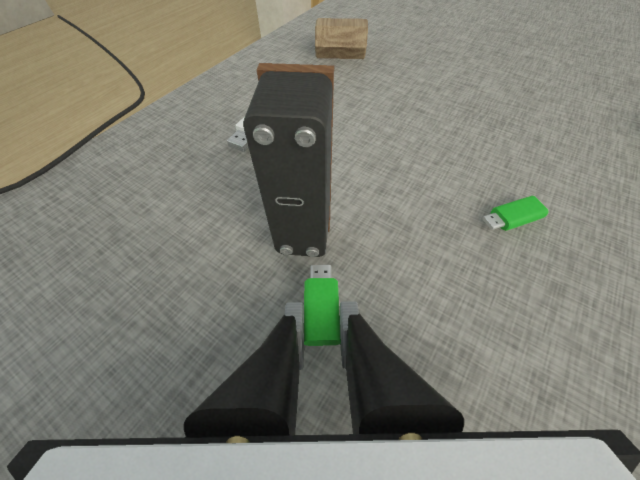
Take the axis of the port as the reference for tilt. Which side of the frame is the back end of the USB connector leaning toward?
Right

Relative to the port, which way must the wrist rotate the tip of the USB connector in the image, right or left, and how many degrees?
Right, 6 degrees

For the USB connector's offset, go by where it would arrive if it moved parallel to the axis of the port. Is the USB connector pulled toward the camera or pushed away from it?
pushed

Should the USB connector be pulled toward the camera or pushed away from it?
pulled

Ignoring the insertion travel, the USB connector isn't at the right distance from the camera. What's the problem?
It's too far from the camera.

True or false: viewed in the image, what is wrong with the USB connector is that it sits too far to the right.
True

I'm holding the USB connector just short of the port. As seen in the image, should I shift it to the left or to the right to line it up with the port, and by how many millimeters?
To the left, 15 mm

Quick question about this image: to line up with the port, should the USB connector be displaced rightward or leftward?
It should be displaced leftward.
